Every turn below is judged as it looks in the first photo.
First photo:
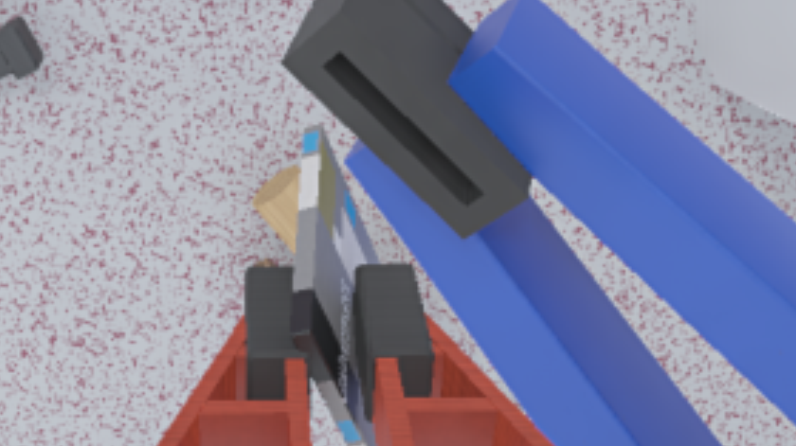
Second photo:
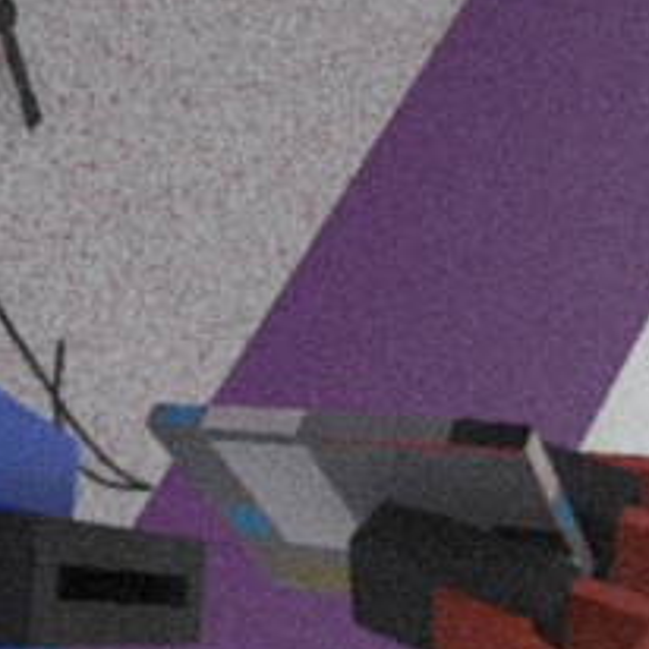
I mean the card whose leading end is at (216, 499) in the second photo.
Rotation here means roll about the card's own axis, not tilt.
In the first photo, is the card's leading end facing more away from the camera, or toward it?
Away

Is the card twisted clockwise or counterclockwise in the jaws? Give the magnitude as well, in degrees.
Counterclockwise, 20.5°

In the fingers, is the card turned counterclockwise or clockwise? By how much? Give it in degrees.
Counterclockwise, 20.5°
